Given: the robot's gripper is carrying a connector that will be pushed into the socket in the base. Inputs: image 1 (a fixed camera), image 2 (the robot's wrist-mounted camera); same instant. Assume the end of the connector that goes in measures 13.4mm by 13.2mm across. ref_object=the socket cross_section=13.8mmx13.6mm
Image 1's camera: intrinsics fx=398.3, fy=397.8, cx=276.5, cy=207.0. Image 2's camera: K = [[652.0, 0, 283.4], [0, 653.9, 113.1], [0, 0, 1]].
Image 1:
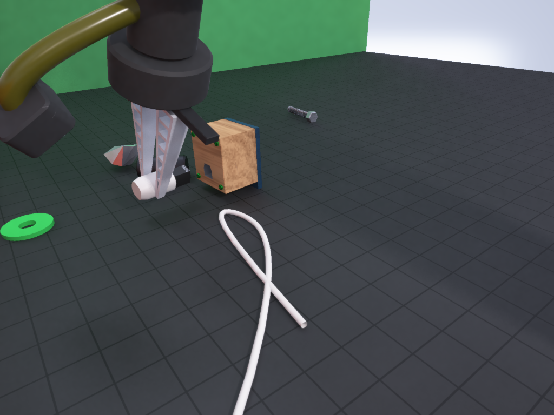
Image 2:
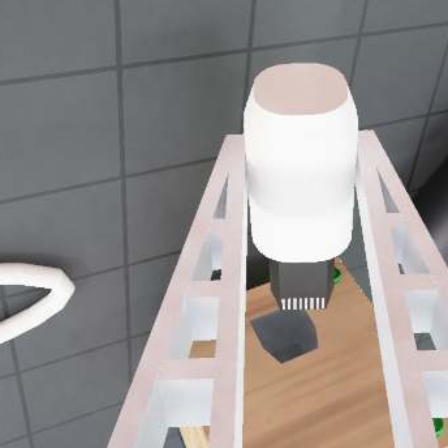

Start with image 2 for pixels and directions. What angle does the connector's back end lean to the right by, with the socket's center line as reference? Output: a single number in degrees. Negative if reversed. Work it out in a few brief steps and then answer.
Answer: Tip at (301, 284)
50 mm back along its center line: (300, 91)
If it were straight, that would be at (312, 89)
The difference has a component of 11.8 px to the left
At about 6.01 px/mm, that's 11.8 / 6.01 = 2.0 mm
Its back end leans asin(2.0 / 50) = 2° that way, so its tip points to the right
=> -2
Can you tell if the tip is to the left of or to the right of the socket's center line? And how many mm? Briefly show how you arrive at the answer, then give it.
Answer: Tip at (301, 284), socket at (287, 332)
Gap along the axis ≈ 22.4 mm
Pushed straight in, it lands at (298, 346)
Its miss has a component of 11.9 px to the right
Scale that way ≈ 4.25 px/mm
Offset = 11.9 / 4.25 = 2.8 mm
=> 2.8 mm right
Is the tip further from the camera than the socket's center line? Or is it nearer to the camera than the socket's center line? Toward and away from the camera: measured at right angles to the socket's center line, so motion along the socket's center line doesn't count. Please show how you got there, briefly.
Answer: Image 2: tip at (301, 284), socket at (287, 332)
Image 1: tip at (186, 172), socket at (207, 170)
Let g be the gap along the axis, d the offset away from image 2's camera, and s the offset to the right in image 2
s ≈ 2.8 mm
In image 2 it looks 9.8 mm out along the axis: 0.57 g + 0.82 d - 0.01 s = 9.8
In image 1 it looks 19.0 mm out along the axis: 0.88 g + 0.39 d + 0.28 s = 19.0
Solving: g = 22.2 mm, d = -3.5 mm
=> Nearer
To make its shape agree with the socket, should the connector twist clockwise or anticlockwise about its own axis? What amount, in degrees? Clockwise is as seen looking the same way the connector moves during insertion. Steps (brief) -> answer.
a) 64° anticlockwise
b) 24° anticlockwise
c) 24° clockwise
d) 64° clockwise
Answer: Across its tip, its midline runs from (270, 285) to (333, 283)
Matched to the socket, that would run from (273, 295) to (329, 272)
So it's rolled about 24° clockwise
=> b
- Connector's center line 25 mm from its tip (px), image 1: (163, 181)
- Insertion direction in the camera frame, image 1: [0.74, -0.33, 0.59]
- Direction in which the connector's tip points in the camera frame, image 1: [0.71, -0.36, 0.61]
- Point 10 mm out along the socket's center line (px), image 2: (288, 306)
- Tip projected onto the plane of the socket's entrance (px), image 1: (206, 166)
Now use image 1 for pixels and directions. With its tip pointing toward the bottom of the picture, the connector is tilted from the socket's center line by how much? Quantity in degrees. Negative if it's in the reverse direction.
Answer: -1
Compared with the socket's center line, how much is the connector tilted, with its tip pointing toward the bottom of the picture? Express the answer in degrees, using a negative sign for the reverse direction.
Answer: -1
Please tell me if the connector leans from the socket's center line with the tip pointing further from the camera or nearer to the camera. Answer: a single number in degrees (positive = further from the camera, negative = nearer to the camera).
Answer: 2
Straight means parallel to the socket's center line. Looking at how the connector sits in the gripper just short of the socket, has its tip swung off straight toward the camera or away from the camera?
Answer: Its tip has swung 2° away from the camera.
